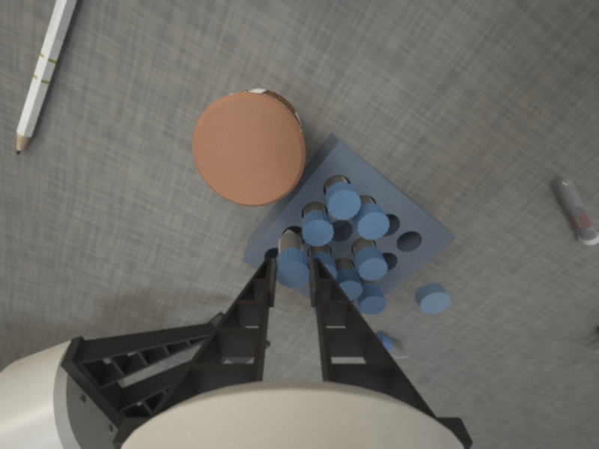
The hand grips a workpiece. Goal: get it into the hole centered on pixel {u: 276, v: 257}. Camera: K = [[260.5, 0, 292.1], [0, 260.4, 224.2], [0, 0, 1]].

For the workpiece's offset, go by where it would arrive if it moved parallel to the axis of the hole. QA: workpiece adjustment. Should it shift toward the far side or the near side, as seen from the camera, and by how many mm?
Far side, 22.0 mm
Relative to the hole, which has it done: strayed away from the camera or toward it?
toward
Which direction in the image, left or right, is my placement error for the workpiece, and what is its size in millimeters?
Right, 7.3 mm
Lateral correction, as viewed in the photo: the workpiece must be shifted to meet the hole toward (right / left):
Left
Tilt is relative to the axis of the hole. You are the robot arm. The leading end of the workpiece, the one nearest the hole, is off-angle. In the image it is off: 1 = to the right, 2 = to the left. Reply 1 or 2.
2
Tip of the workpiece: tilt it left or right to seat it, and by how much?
Right by 3°
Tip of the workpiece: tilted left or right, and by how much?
Left by 3°
